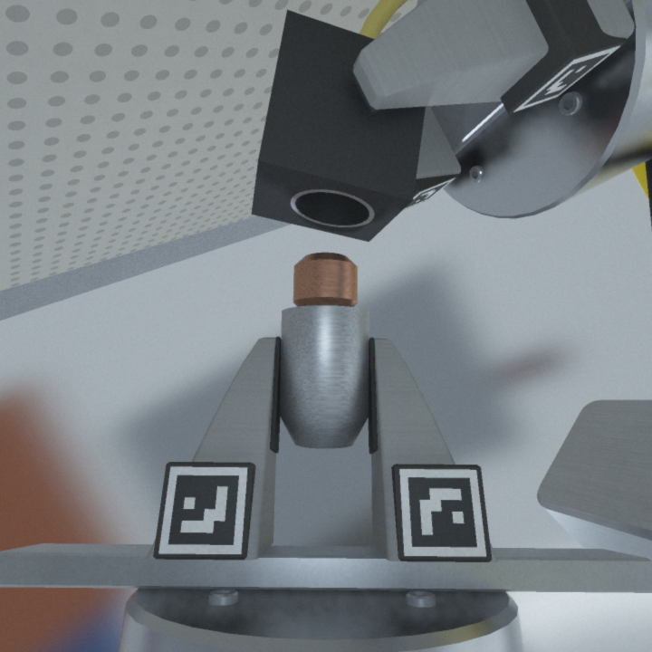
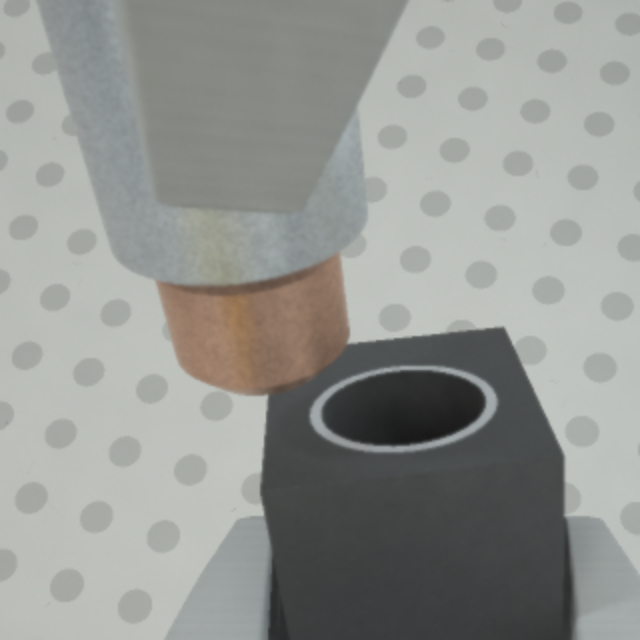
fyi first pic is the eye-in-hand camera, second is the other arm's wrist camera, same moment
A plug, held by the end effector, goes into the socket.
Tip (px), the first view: (325, 258)
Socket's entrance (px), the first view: (332, 210)
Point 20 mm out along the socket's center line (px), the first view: (318, 294)
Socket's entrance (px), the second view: (403, 405)
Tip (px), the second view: (267, 361)
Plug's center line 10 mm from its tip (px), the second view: (248, 265)
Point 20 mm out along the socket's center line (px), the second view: (385, 210)
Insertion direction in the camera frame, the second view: [0.07, 0.83, 0.56]
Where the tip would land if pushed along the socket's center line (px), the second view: (280, 431)
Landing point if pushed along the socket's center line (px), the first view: (330, 230)

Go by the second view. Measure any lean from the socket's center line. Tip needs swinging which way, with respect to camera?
Toward the camera.

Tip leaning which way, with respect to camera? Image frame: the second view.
Away from the camera.

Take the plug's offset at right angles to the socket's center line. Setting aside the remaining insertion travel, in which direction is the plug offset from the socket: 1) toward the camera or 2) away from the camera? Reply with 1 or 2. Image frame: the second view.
1

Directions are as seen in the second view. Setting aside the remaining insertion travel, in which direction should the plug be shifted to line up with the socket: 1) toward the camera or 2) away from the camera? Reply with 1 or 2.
2

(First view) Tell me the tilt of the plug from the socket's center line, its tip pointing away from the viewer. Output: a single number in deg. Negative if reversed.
-1
